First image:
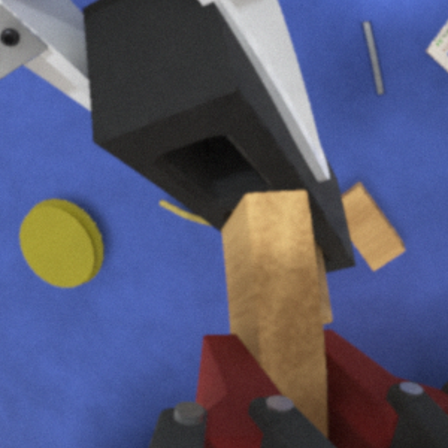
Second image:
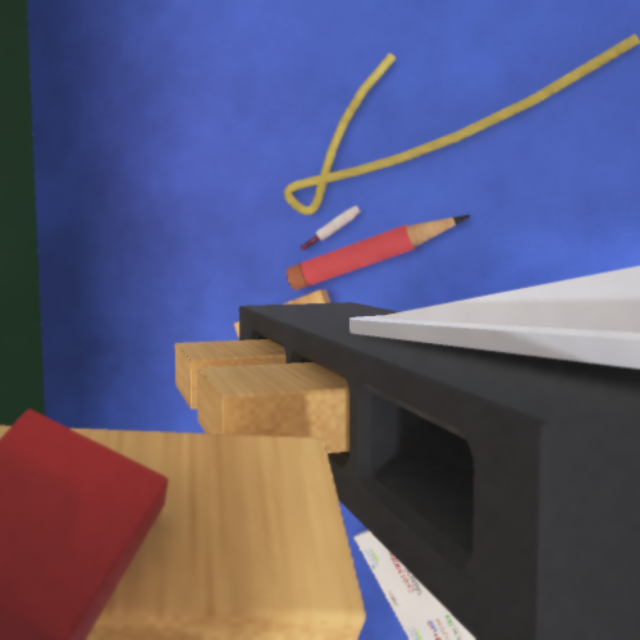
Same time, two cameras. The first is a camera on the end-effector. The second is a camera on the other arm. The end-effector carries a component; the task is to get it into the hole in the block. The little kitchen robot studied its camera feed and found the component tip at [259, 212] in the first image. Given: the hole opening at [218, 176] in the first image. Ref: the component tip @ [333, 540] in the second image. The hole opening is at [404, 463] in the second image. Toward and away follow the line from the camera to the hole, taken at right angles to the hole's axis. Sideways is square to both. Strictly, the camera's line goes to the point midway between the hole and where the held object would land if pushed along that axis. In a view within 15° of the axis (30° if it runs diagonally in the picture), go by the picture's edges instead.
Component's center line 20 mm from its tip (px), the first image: [269, 298]
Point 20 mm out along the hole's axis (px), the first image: [230, 250]
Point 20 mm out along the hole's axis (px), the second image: [290, 472]
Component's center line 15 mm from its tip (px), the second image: [239, 538]
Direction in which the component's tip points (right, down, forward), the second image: [1.00, 0.05, 0.07]
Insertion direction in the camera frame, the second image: [0.98, -0.03, 0.17]
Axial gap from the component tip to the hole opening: 14 mm
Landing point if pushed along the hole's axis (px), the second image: [416, 532]
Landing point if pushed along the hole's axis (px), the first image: [249, 158]
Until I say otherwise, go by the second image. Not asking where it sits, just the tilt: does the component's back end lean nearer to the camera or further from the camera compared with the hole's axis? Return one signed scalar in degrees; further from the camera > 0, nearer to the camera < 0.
4
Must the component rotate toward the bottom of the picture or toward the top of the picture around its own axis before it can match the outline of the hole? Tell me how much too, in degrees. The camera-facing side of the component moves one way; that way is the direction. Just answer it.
Up, 30°
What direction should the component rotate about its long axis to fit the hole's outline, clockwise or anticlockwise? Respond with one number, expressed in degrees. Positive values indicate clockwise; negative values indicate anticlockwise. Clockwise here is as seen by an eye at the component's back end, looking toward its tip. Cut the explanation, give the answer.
-30
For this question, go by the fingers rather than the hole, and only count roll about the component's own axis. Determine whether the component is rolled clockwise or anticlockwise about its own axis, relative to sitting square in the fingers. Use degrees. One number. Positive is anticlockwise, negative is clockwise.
8
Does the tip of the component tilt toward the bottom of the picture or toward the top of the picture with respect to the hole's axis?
Down
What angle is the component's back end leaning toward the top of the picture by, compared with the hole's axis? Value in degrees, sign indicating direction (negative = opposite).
6
